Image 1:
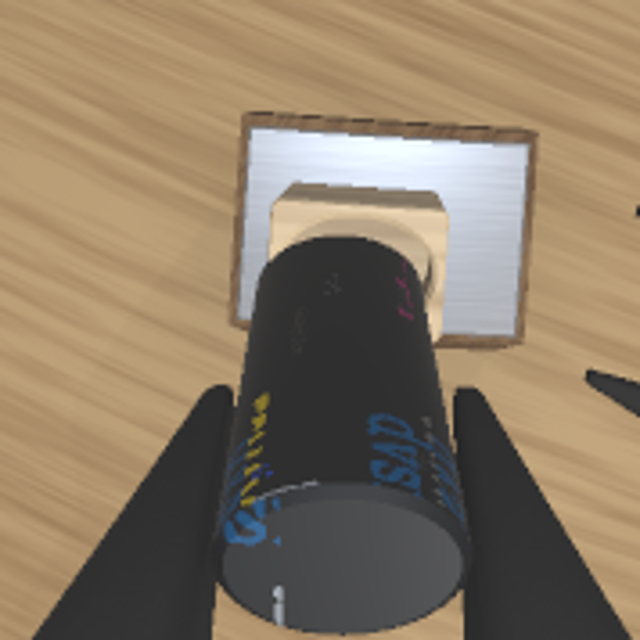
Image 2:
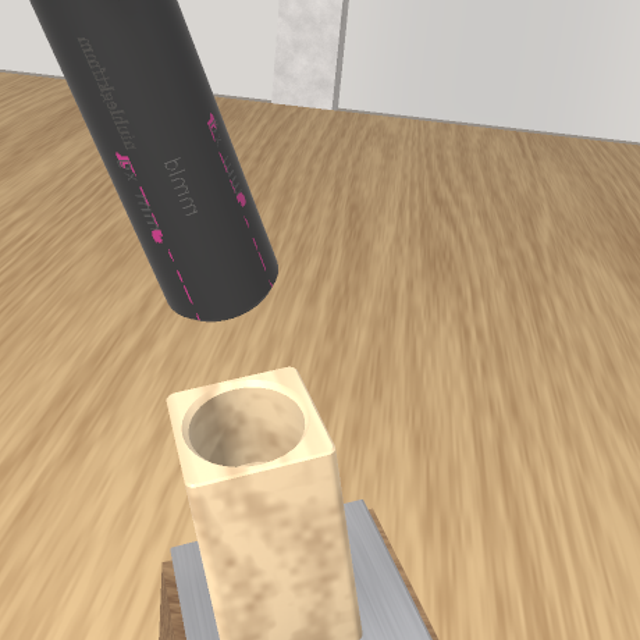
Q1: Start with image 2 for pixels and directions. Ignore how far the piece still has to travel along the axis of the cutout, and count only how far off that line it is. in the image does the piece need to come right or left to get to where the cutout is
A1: left
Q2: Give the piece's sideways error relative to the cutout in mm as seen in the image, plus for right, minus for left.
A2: +1 mm
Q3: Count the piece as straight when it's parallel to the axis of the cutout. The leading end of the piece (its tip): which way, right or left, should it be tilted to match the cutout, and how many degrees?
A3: Left, 11°
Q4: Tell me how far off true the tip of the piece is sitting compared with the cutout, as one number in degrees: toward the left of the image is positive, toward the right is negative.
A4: -11°
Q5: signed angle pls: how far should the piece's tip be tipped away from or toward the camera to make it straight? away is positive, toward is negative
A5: -4°
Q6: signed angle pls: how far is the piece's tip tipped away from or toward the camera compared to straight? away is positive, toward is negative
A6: +4°
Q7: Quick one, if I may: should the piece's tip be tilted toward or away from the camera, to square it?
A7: Toward
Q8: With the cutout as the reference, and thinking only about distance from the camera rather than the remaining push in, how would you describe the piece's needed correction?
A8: Closer to the camera
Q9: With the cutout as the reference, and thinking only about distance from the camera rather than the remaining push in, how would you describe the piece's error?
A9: Further from the camera than the target
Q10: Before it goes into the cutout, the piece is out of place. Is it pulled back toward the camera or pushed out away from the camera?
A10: Pushed out
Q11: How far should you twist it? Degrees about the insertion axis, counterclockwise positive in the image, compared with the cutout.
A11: -4
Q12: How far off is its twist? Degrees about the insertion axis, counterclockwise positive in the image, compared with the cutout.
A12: +4
